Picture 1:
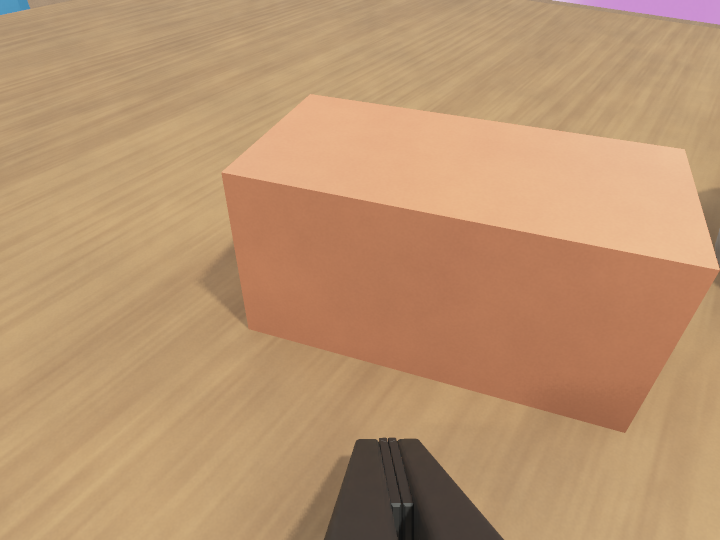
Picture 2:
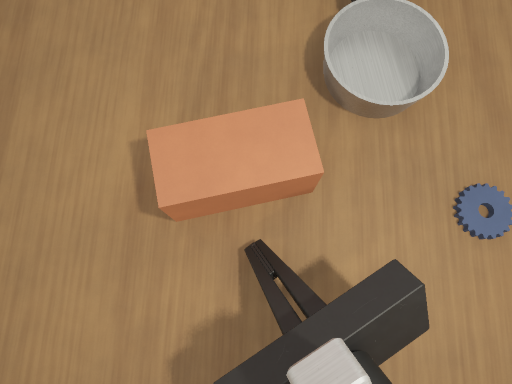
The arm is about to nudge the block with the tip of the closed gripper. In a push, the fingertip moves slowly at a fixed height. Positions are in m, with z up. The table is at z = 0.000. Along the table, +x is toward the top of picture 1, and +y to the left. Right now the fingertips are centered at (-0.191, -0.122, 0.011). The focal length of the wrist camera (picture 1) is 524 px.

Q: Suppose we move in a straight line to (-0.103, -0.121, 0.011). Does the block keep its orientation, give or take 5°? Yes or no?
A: No
